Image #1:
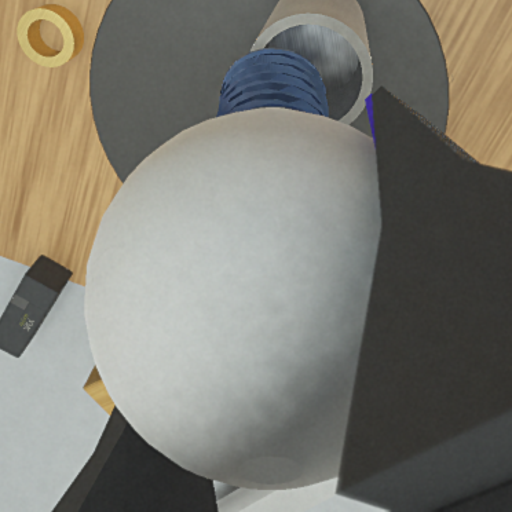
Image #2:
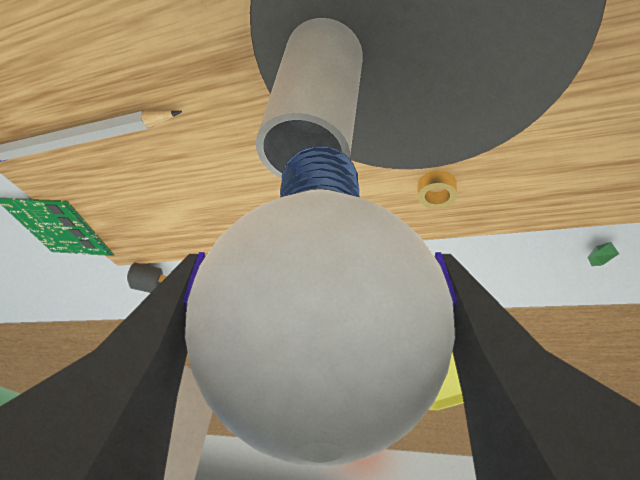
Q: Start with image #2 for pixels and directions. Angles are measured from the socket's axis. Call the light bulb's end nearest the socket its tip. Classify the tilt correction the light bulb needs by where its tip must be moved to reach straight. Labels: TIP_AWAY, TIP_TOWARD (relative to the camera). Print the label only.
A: TIP_TOWARD

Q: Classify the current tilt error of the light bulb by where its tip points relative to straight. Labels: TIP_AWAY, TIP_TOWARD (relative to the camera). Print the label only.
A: TIP_AWAY

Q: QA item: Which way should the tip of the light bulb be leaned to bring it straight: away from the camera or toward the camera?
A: The tip should be leaned 15° toward the camera.

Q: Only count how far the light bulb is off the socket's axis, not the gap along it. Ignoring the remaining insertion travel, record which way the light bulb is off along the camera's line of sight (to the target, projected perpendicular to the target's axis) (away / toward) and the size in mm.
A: Away, 4 mm

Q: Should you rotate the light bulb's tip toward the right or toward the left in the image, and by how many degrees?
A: Toward the right, 5°

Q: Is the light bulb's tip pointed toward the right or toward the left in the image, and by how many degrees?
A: Toward the left, 5°

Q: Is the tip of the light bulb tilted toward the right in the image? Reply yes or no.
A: no

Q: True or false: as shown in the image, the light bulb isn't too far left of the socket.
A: True

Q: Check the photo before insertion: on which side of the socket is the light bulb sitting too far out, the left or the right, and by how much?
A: The right, 7 mm
